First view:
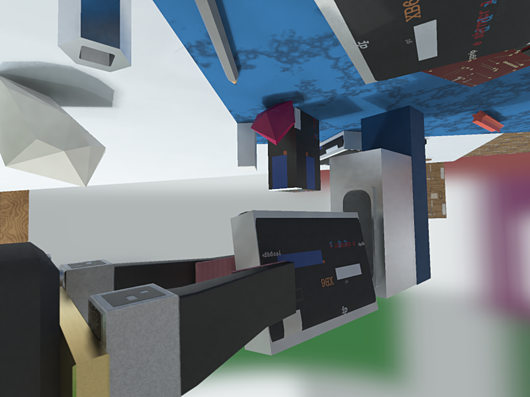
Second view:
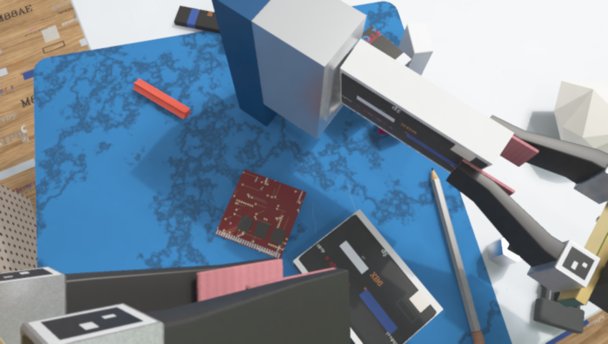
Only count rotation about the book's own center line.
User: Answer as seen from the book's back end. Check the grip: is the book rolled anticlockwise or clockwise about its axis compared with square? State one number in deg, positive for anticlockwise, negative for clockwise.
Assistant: 12
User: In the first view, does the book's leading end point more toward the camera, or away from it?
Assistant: Away
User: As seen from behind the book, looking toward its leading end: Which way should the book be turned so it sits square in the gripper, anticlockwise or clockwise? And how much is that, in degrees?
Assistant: Clockwise, 12 degrees
